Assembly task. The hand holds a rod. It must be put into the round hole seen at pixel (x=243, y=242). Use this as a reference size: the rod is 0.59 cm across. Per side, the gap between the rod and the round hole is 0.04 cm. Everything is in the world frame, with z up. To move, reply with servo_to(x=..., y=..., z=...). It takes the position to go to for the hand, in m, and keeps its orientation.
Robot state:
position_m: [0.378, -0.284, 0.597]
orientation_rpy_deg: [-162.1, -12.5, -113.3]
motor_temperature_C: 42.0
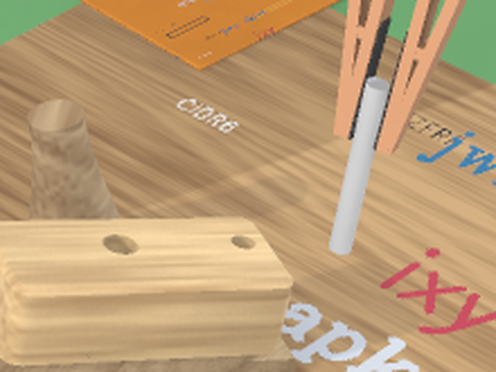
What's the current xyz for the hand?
[0.378, -0.284, 0.597]
